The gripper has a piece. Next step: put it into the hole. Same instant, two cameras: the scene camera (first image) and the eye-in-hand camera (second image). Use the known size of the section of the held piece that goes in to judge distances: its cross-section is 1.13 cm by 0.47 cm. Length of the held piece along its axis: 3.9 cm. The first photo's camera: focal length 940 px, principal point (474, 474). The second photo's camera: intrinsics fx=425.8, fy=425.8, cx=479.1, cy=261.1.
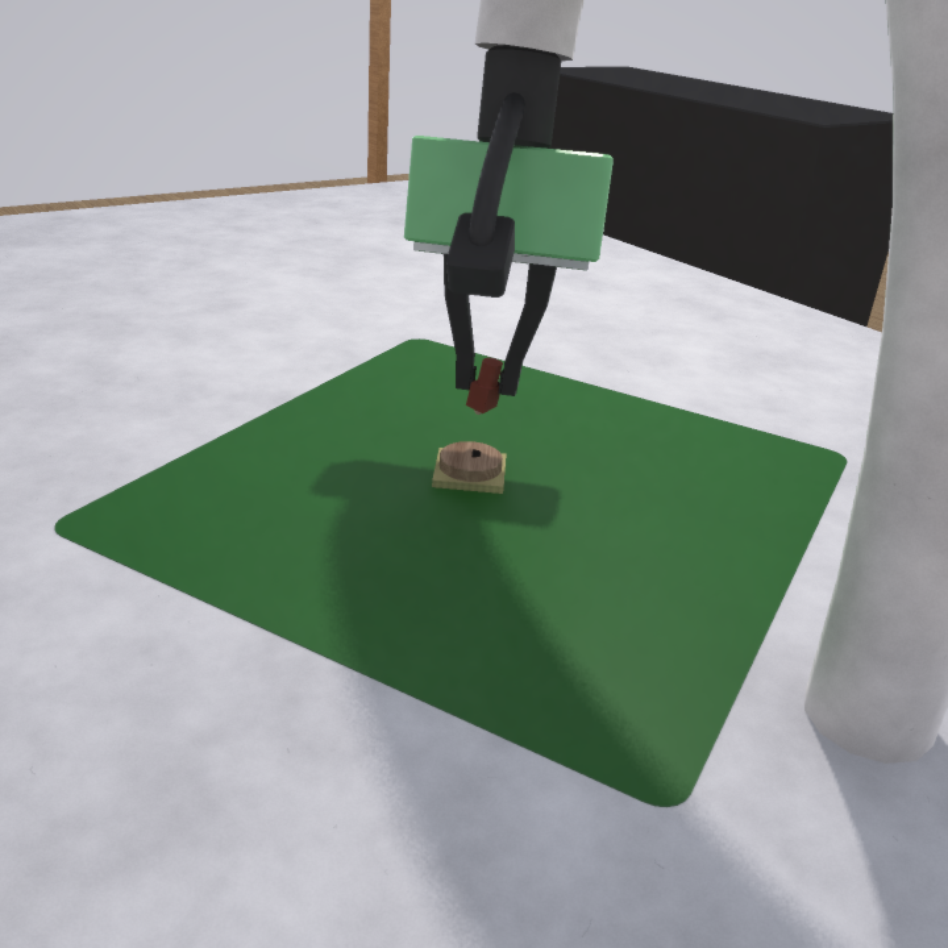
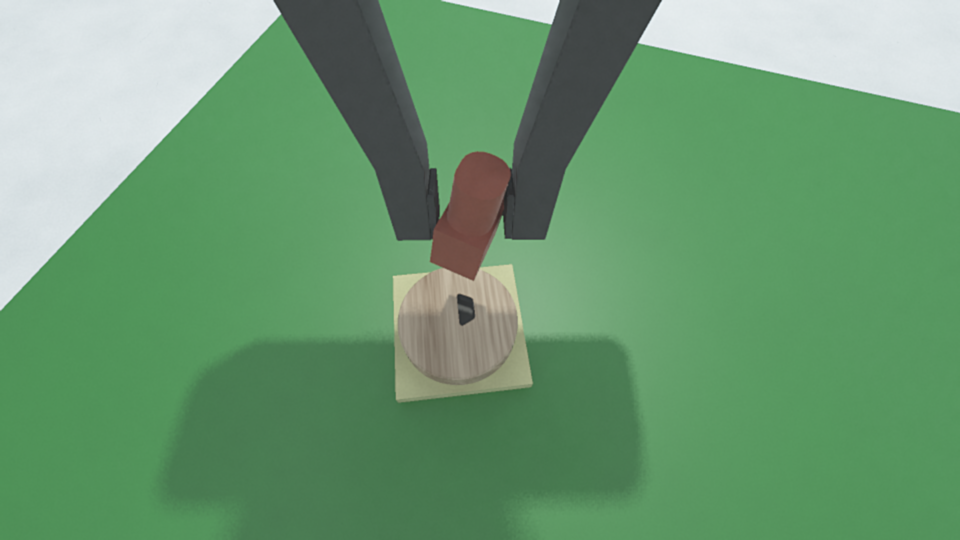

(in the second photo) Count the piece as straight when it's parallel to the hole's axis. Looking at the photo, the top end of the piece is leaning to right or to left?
right
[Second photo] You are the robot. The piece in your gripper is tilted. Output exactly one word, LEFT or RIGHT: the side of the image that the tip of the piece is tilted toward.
LEFT
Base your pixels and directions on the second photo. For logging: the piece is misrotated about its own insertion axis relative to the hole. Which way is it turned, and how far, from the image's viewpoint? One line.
clockwise 28 degrees
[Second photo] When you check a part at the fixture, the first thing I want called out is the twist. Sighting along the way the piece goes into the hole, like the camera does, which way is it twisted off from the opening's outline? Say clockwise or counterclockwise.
clockwise
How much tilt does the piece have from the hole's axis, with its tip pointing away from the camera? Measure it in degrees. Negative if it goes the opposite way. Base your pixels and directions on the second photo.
0
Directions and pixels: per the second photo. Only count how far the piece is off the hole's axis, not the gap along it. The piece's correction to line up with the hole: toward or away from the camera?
Toward
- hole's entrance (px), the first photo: (476, 453)
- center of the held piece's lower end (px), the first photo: (479, 413)
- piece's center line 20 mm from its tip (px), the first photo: (486, 387)
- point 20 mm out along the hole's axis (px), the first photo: (478, 427)
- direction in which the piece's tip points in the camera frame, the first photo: [-0.23, 0.85, 0.48]
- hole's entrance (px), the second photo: (466, 308)
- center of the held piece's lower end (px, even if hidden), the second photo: (461, 256)
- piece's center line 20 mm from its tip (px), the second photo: (470, 220)
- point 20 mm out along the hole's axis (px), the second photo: (465, 285)
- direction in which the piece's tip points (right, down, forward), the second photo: [-0.17, 0.48, 0.86]
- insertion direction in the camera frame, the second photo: [-0.01, 0.48, 0.88]
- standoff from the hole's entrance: 27 mm
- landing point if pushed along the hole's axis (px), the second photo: (463, 292)
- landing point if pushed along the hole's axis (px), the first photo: (476, 449)
